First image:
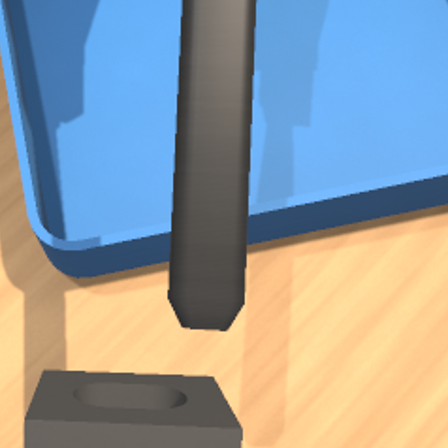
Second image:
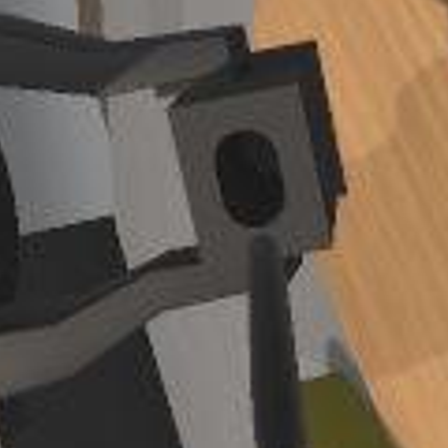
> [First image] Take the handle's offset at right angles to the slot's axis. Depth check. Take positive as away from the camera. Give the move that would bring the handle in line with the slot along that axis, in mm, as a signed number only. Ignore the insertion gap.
-2.3

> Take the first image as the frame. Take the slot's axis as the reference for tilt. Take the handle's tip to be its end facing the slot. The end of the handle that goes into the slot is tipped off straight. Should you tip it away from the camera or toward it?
away

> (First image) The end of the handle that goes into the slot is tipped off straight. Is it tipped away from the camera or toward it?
toward

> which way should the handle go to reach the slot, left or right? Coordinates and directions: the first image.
left
